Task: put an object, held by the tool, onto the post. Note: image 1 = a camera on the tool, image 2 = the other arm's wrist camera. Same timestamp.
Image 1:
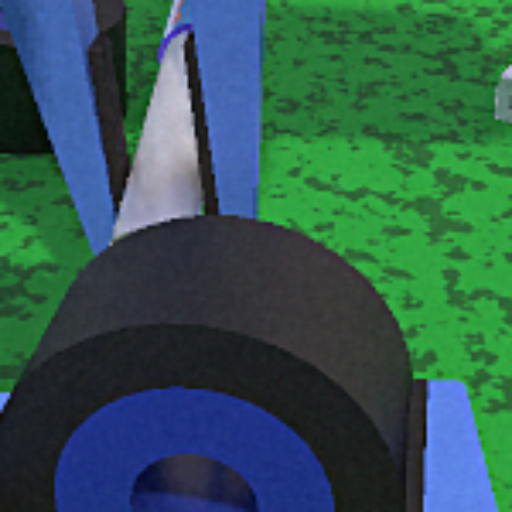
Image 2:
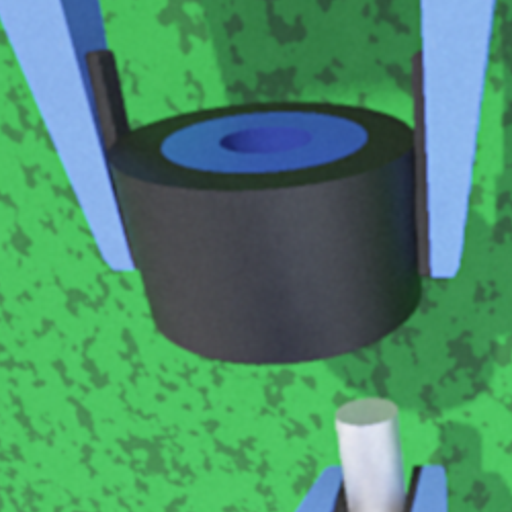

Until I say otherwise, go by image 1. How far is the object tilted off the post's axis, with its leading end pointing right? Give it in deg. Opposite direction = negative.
5
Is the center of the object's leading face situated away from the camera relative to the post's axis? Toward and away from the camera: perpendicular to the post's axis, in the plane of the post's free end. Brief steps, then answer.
Image 1: leading end at x=232, y=377, post at x=148, y=264
Image 2: leading end at x=290, y=301, post at x=366, y=412
Let g be the gap along the axis, d the offset away from image 1's camera, and s the offset to the right in image 1
s ≈ 9.5 mm
In image 1 it looks 8.1 mm out along the axis: 0.57 g + 0.82 d - 0.05 s = 8.1
In image 2 it looks 14.6 mm out along the axis: 0.9 g + 0.38 d + 0.23 s = 14.6
Solving: g = 13.3 mm, d = 1.2 mm
So: yes
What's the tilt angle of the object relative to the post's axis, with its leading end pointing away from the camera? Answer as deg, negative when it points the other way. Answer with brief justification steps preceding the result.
If it were straight, the object would be seen about 39° from end-on
It's seen about 33° from end-on
Its rear end leans 39 - 33 = 6° toward the camera, so its leading end points away from the camera
So: 6
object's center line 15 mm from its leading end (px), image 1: x=203, y=475
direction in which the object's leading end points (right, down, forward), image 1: [0.07, -0.54, 0.84]
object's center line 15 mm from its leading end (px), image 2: x=272, y=179
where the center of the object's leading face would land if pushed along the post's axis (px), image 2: x=306, y=399
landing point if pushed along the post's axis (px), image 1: x=243, y=291
